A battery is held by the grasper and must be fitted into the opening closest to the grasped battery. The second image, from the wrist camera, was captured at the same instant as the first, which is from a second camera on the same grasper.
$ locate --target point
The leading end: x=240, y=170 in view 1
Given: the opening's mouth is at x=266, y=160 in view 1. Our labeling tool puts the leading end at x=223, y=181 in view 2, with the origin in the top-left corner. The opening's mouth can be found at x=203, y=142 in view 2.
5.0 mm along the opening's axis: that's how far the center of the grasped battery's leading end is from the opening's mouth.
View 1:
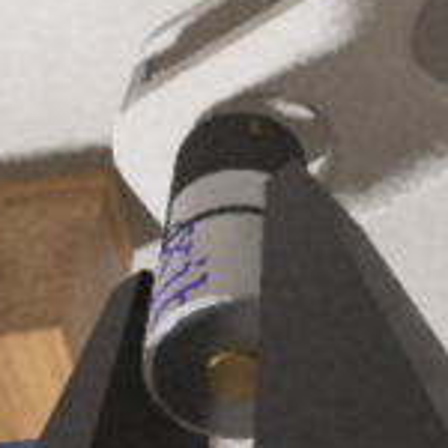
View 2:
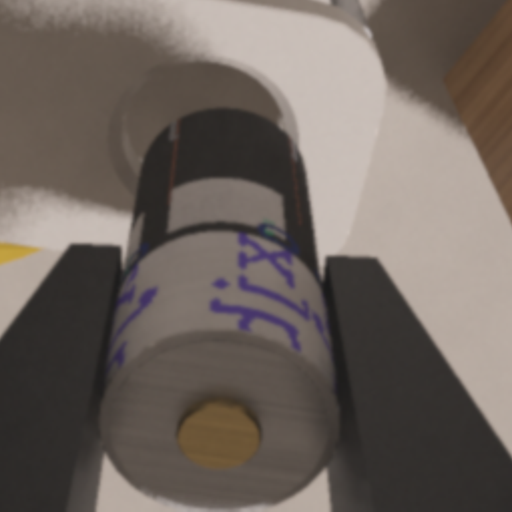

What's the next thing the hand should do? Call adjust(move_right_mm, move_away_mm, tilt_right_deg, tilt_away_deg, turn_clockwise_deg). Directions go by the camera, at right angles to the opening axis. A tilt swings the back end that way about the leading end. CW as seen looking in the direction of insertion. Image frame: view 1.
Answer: adjust(5.1, 0.9, 0, 0, 0)
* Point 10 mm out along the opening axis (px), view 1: x=267, y=187
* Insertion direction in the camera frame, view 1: [0.01, -0.37, 0.93]
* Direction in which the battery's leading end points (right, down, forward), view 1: [0.01, -0.37, 0.93]
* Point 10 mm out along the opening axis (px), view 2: x=201, y=175
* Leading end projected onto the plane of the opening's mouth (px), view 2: x=223, y=164
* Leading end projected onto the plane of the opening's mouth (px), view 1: x=240, y=156
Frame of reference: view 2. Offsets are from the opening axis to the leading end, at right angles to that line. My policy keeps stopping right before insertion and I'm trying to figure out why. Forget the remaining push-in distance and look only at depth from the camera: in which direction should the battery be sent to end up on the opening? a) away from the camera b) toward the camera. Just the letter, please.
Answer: b
